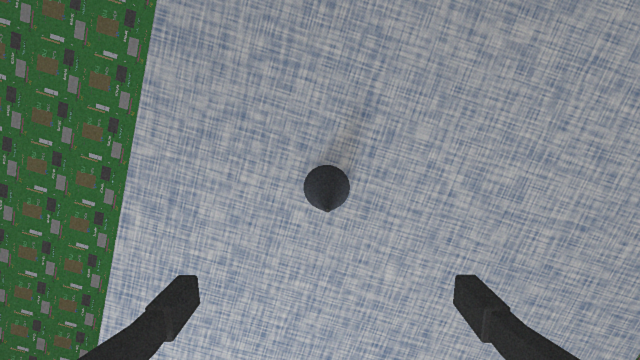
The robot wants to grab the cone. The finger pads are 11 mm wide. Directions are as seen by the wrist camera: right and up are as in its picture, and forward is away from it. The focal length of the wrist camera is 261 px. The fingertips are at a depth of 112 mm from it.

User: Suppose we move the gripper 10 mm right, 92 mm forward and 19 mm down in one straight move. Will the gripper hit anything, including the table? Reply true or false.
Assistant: false

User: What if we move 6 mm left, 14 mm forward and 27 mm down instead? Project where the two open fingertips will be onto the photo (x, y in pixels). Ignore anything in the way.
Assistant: [201, 331] and [426, 332]

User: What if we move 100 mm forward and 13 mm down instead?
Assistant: [256, 253] and [390, 253]

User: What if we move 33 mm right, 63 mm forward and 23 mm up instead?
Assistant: [291, 217] and [455, 216]

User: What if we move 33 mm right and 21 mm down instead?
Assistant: [276, 338] and [531, 339]

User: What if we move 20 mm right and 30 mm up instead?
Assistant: [245, 219] and [500, 218]

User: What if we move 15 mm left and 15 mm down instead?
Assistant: [163, 325] and [417, 326]

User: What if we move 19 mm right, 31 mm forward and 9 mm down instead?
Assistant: [260, 282] and [459, 282]

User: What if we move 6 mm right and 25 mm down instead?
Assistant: [213, 346] and [468, 347]
